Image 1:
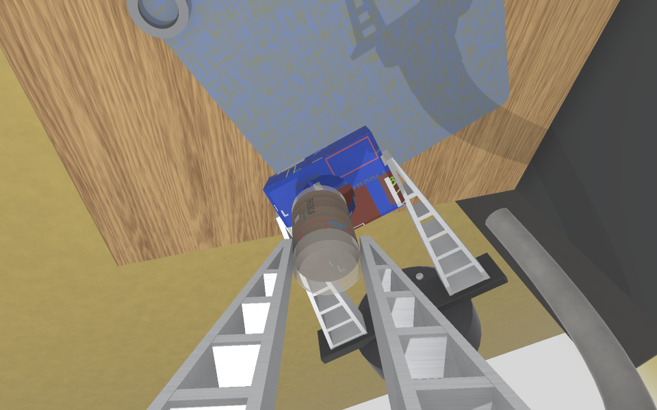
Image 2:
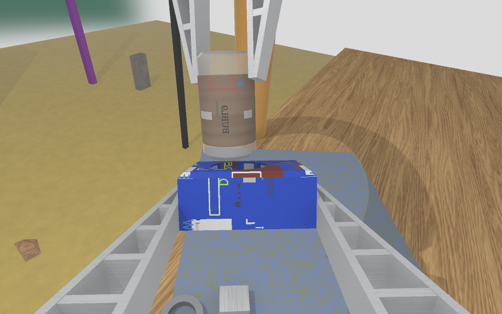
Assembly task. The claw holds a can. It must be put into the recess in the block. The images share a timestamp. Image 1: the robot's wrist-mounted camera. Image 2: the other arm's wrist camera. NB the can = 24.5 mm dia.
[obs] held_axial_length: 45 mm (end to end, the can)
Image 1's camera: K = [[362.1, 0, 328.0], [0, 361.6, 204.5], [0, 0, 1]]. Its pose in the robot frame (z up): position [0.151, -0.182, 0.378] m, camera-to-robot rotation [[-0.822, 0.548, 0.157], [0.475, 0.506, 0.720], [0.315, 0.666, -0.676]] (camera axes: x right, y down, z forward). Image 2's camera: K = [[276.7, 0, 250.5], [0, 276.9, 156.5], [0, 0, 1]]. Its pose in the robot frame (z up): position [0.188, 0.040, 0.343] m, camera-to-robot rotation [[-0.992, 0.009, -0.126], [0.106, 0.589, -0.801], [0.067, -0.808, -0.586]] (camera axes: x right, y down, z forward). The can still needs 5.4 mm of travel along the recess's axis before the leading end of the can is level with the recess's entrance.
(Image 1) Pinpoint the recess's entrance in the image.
[328, 201]
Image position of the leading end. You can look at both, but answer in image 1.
[319, 207]
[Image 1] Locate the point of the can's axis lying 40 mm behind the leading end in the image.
[327, 263]
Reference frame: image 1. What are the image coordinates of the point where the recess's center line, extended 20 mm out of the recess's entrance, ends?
[329, 217]
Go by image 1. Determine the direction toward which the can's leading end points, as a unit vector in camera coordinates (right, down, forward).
[-0.10, -0.49, 0.86]
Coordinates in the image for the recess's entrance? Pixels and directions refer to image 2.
[238, 165]
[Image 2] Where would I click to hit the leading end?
[230, 153]
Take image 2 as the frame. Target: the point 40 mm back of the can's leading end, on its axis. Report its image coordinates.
[225, 64]
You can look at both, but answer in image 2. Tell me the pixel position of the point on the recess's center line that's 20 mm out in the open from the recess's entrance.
[237, 122]
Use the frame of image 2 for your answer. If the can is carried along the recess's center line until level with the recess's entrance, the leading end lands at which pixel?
[230, 165]
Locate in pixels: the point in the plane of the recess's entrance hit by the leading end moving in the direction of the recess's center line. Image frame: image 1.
[319, 203]
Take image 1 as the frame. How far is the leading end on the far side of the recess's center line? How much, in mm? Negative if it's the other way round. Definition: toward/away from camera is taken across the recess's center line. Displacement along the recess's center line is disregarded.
1
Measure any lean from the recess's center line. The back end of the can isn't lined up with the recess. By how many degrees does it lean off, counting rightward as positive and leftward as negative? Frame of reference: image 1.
+4°
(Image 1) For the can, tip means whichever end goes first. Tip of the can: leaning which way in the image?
Left
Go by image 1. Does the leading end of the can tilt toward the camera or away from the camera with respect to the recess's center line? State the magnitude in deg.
Toward, 10°
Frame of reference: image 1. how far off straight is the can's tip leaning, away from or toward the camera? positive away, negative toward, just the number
-10°
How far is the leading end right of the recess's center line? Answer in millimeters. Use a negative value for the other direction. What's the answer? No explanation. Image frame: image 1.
-4
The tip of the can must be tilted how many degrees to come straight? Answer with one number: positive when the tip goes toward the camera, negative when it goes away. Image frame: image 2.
+11°
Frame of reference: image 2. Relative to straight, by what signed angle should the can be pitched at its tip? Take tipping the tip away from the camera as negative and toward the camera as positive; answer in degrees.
+11°
